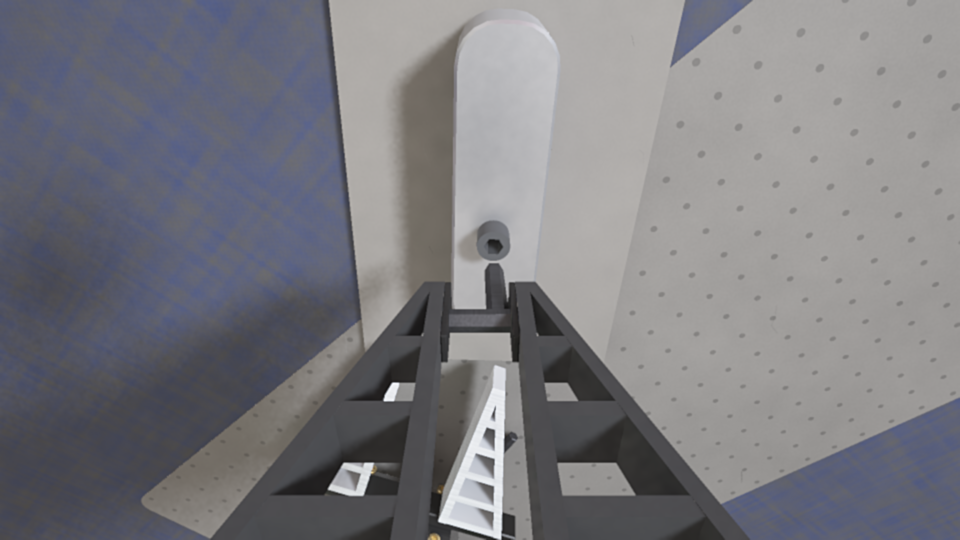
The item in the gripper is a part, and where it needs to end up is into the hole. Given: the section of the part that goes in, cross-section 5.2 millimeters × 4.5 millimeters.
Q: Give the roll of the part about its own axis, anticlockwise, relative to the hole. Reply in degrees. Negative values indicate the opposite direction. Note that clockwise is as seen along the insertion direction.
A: 2.3

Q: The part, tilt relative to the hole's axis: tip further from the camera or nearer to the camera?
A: further

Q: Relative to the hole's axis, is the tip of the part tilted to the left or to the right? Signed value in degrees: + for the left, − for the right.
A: 1.0

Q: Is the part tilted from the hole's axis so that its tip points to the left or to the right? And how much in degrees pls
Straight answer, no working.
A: left, 1.0 degrees

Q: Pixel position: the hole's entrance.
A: [493, 246]

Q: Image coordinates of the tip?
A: [493, 270]

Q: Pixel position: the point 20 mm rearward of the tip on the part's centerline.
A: [496, 301]

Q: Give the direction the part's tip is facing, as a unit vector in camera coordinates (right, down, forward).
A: [-0.01, -0.36, 0.93]

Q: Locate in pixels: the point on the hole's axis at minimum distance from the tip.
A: [494, 269]

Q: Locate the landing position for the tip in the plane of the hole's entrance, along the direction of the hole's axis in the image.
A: [492, 247]

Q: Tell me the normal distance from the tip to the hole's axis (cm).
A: 0.0 cm
